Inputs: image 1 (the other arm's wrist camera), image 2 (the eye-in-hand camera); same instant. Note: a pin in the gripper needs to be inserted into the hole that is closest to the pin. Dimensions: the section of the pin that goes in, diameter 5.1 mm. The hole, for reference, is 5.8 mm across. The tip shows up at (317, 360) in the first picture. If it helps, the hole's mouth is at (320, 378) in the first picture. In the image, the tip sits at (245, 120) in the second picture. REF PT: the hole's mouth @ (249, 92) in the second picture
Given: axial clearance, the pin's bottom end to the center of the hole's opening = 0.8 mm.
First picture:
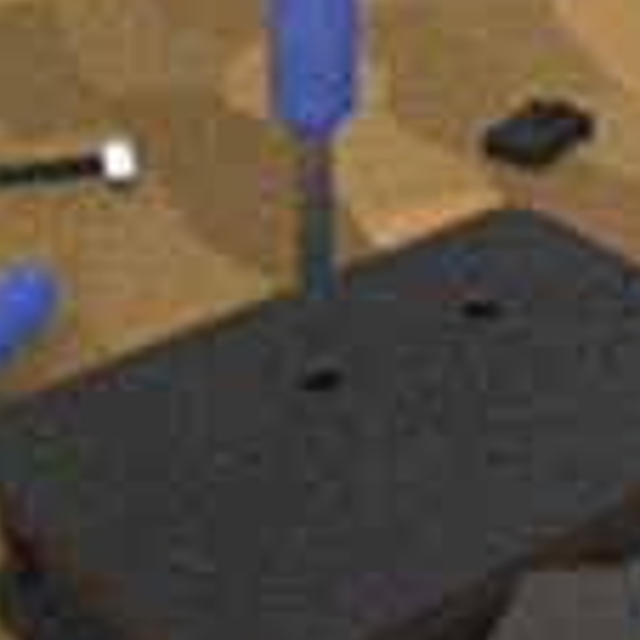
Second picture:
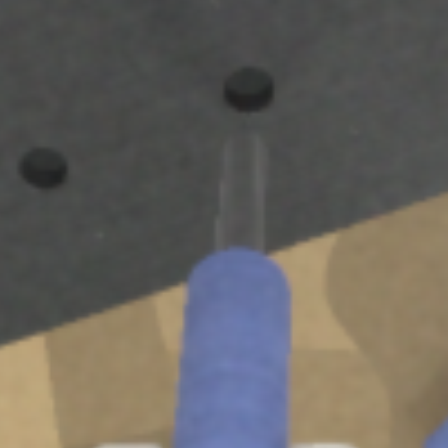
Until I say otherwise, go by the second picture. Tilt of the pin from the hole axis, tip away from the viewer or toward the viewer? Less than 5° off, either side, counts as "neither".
neither

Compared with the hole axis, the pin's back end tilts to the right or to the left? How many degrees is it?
2° left

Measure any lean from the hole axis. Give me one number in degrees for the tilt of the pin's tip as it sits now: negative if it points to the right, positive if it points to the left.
-2°

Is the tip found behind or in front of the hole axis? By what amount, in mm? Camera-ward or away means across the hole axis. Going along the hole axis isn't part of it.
3.3 mm behind

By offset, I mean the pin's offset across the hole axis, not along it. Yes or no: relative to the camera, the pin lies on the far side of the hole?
Yes
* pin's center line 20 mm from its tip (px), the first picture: (313, 225)
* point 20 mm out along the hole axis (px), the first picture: (312, 244)
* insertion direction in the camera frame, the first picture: [-0.01, 0.88, 0.47]
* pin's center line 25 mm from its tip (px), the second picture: (240, 234)
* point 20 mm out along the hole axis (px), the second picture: (250, 180)
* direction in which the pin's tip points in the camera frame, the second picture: [0.09, -0.68, 0.73]
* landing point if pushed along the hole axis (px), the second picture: (245, 117)
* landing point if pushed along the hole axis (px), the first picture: (317, 365)
